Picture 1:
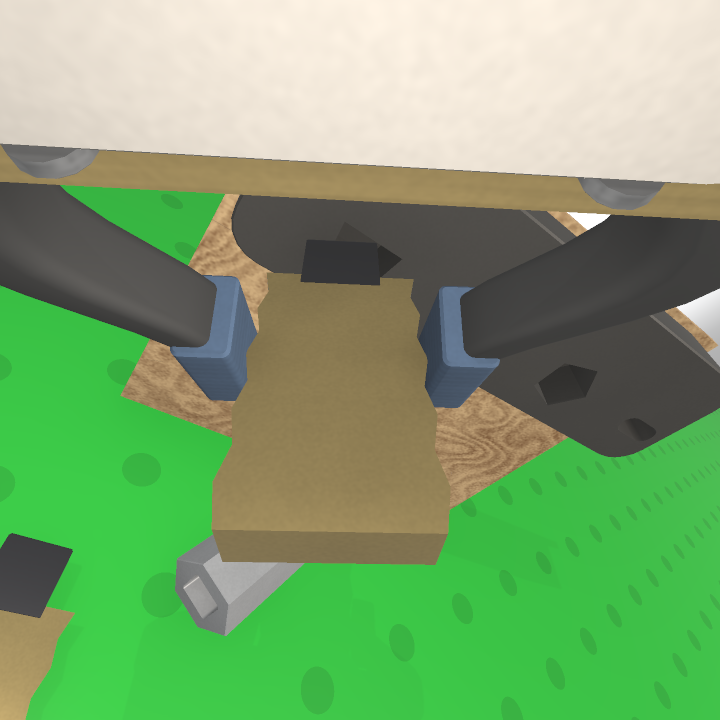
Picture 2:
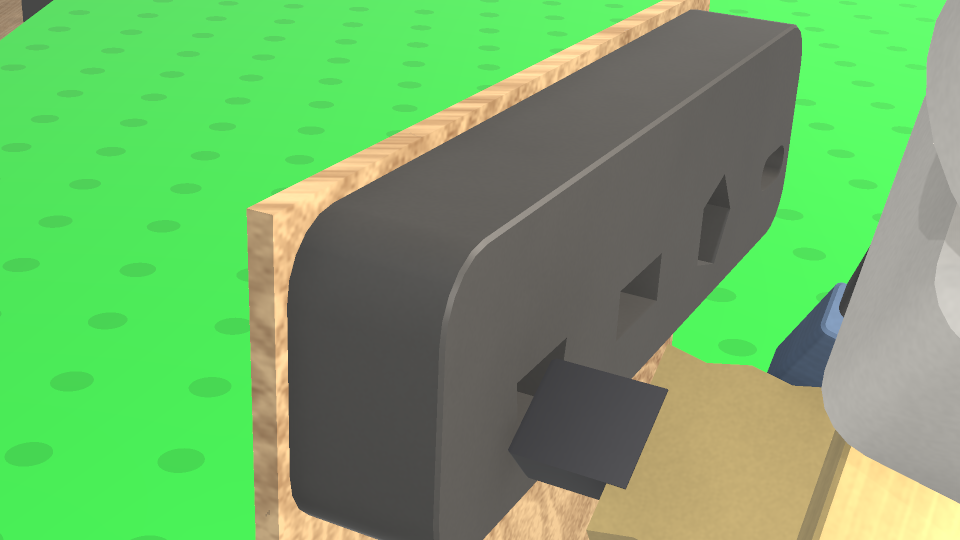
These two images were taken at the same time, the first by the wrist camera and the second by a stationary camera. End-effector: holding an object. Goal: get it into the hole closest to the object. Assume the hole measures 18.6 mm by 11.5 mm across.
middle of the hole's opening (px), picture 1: (361, 257)
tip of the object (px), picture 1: (341, 258)
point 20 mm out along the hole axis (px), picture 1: (362, 301)
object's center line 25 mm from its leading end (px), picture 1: (339, 316)
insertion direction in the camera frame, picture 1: [-0.01, -0.68, 0.73]
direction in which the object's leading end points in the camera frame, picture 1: [-0.01, -0.68, 0.73]
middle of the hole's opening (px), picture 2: (540, 391)
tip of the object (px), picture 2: (535, 421)
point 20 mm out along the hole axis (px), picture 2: (657, 425)
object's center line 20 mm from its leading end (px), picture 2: (654, 456)
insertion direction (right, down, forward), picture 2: [-0.88, -0.22, 0.41]
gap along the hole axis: 1.5 mm
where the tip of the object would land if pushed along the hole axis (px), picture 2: (527, 418)
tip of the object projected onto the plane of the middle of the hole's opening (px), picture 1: (341, 255)

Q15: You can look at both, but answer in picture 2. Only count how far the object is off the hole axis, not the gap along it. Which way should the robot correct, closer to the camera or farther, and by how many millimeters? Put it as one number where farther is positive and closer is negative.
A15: +2.4 mm

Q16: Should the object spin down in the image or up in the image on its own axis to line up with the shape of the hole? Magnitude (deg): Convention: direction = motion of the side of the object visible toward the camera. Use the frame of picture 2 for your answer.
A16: 32 degrees up

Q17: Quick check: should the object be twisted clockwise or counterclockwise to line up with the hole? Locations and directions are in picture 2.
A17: clockwise

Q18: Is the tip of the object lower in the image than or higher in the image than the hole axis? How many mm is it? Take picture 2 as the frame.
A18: 4.8 mm lower

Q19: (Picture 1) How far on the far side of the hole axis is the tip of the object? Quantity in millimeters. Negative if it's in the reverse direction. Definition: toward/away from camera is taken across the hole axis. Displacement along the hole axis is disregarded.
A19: -0.3
